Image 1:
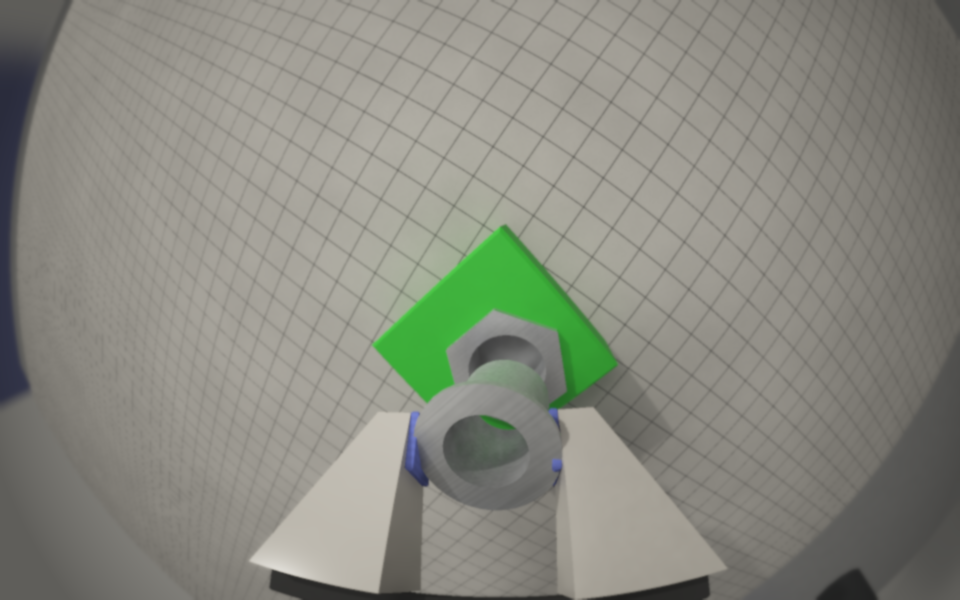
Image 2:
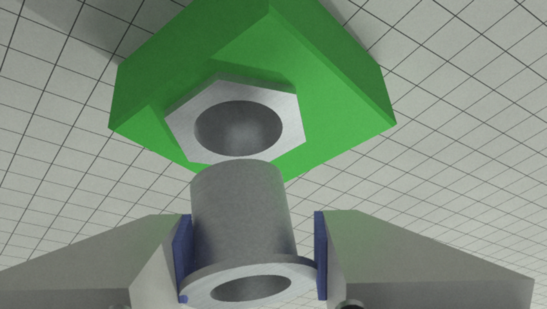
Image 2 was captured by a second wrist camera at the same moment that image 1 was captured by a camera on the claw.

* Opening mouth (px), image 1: (506, 371)
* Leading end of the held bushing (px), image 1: (506, 400)
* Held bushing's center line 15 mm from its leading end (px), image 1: (496, 424)
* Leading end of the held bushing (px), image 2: (236, 183)
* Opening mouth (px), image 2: (238, 130)
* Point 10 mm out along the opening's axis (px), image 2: (239, 158)
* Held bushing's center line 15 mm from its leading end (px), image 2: (243, 235)
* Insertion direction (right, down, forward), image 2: [-0.08, -0.81, 0.59]
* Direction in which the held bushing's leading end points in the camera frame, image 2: [-0.16, -0.84, 0.52]
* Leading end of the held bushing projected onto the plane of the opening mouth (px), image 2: (234, 129)
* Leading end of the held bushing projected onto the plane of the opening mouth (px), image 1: (510, 373)
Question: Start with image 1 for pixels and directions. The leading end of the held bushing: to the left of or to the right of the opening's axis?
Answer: Right
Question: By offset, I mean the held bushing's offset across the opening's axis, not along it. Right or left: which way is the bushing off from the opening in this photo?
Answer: It's off to the right.
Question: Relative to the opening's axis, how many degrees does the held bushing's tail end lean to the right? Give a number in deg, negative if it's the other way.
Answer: -5.3
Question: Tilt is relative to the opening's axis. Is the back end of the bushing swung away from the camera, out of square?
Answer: No
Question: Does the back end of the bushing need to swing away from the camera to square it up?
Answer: Yes
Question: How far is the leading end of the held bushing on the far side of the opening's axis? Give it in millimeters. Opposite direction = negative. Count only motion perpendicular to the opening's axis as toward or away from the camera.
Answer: 0.5
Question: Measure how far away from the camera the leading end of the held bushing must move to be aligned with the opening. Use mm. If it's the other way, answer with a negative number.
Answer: -0.5
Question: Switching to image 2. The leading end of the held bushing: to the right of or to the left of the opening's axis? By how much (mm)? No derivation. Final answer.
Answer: 1.1 mm left
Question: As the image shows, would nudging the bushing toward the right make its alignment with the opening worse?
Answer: No
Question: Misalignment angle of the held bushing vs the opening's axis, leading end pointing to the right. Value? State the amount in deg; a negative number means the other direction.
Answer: -4.8
